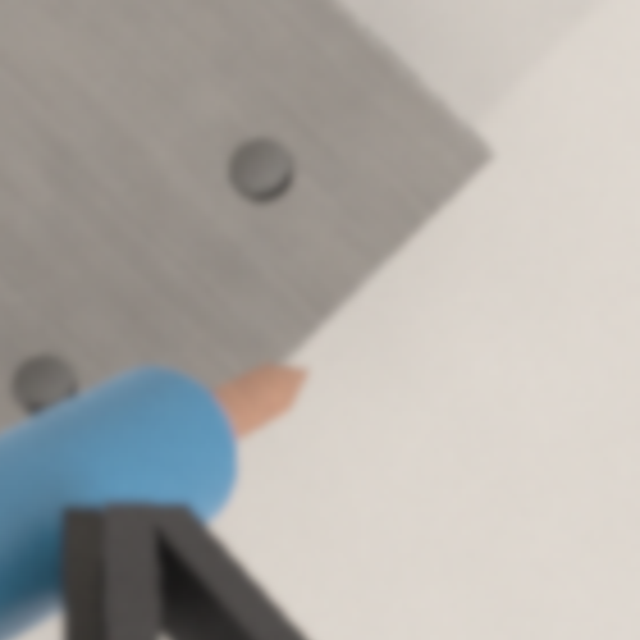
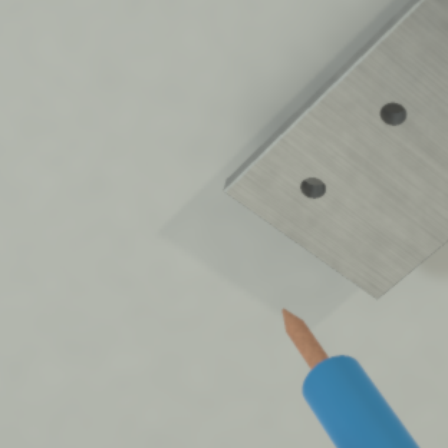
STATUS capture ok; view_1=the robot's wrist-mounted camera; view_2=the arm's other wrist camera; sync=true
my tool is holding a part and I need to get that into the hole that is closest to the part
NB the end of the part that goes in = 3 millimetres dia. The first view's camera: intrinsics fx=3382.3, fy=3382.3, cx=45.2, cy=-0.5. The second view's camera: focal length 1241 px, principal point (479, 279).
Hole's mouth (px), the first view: (261, 170)
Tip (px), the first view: (305, 372)
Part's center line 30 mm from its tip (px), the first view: (46, 513)
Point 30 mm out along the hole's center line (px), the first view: (293, 271)
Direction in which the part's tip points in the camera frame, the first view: [0.49, -0.14, 0.86]
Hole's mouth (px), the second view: (313, 188)
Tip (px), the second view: (283, 309)
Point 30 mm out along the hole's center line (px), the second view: (293, 298)
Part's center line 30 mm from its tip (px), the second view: (370, 436)
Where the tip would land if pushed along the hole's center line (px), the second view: (310, 168)
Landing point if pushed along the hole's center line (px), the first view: (263, 230)
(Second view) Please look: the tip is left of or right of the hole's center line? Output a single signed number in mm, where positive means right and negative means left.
-1
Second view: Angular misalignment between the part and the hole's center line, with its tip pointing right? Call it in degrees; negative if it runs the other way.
-28
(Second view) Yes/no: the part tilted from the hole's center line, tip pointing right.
No
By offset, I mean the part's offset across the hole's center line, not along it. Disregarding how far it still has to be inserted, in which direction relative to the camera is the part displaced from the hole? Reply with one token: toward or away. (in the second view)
toward
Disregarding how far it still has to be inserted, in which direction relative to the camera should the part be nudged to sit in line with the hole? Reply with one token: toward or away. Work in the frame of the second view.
away
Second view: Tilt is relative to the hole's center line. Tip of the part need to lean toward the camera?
Yes
